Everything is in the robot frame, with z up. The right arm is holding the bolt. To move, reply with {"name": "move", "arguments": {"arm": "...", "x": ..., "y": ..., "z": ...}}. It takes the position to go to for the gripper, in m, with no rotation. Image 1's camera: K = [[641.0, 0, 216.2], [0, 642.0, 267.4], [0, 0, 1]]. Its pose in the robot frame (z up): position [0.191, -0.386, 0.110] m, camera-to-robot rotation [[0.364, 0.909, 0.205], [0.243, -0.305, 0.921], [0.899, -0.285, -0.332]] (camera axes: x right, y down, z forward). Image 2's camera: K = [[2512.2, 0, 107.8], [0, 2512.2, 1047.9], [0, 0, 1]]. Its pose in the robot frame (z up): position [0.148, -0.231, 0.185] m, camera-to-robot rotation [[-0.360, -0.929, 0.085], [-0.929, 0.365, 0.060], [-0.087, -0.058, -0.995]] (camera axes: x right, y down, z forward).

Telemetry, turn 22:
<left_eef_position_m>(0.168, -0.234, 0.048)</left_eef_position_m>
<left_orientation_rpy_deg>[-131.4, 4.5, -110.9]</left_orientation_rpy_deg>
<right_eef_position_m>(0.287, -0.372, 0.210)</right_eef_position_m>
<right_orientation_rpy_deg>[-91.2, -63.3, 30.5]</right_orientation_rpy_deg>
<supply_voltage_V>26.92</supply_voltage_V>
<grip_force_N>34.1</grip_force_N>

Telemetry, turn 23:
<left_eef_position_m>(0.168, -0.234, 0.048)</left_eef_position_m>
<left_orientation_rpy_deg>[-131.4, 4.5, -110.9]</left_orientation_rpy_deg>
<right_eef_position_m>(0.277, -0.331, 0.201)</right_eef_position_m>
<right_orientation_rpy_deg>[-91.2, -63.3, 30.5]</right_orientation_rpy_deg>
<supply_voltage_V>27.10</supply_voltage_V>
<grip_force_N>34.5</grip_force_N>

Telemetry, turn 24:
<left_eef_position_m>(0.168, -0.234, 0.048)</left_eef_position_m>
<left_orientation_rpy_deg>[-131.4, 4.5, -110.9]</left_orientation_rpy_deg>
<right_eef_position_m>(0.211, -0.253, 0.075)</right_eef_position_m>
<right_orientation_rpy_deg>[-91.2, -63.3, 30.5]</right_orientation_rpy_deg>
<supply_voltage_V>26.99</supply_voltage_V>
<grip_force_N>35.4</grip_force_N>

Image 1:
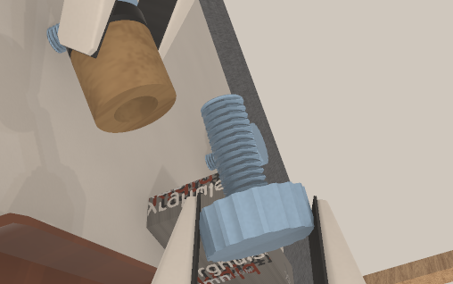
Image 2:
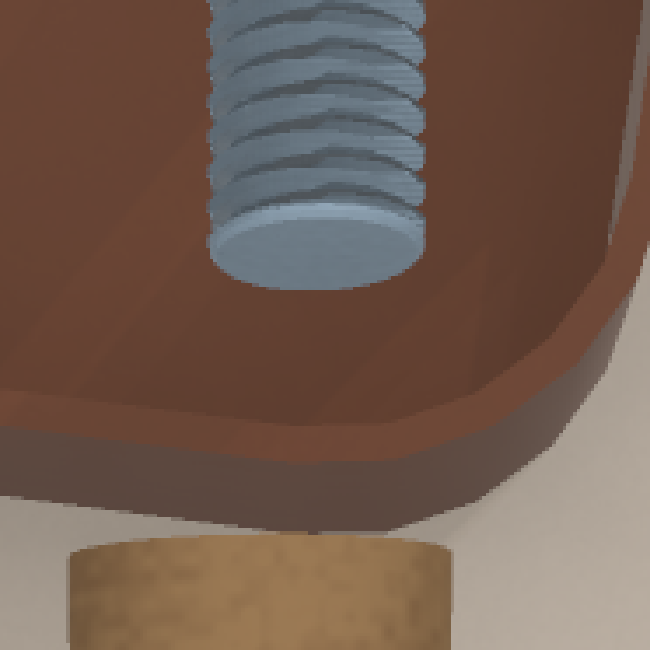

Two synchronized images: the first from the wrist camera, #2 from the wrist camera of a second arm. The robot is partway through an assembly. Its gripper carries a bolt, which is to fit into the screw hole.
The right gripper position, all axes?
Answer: (0.211, -0.253, 0.075)
